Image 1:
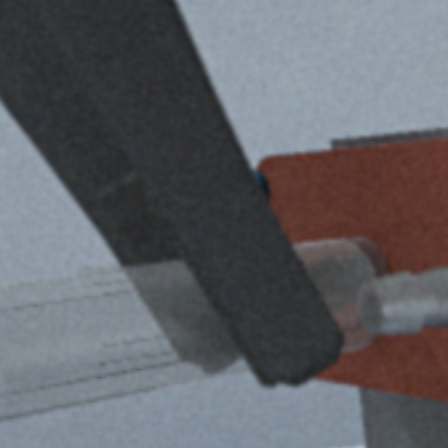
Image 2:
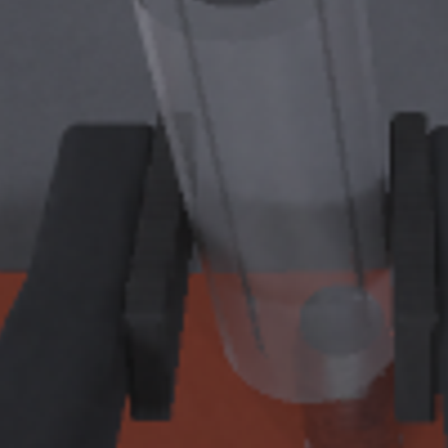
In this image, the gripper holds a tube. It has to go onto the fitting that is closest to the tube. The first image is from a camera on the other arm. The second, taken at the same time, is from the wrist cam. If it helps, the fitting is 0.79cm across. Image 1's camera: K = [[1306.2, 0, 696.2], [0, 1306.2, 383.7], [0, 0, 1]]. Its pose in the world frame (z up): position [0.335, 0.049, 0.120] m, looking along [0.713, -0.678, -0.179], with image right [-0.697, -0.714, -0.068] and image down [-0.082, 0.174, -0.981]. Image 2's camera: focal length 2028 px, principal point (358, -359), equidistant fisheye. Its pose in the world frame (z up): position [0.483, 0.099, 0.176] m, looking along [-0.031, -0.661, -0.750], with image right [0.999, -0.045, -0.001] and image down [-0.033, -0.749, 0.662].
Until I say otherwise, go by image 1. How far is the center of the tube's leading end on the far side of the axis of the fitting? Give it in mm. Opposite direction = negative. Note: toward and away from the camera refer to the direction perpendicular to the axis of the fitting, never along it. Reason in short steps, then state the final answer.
Image 1: leading end at (351, 293), fitting at (369, 308)
Image 2: leading end at (312, 325), fitting at (341, 320)
Let g be the gap along the axis, d the offset away from image 1's camera, and s the offset downward in image 1
s ≈ -2.0 mm
In image 1 it looks 1.8 mm out along the axis: 0.87 g + 0.49 d = 1.8
In image 2 it looks -2.1 mm across the axis (right is positive): 1.0 d - 0.01 s = -2.1
Solving: g = 3.3 mm, d = -2.1 mm
=> -2.1
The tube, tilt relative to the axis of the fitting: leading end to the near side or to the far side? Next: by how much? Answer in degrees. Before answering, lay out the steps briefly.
If it were straight, the tube would be seen about 61° from end-on
It's seen about 59° from end-on
Its tail end leans 61 - 59 = 2° to the near side, so its leading end points to the far side
=> far side, 2 deg
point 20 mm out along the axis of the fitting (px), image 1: (209, 332)
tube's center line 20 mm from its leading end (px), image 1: (188, 321)
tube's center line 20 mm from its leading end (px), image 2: (281, 166)
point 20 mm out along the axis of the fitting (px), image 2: (325, 169)
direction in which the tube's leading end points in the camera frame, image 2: [0.08, 0.76, 0.64]
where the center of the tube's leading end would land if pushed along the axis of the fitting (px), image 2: (315, 347)
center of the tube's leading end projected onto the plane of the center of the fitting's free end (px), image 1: (375, 290)
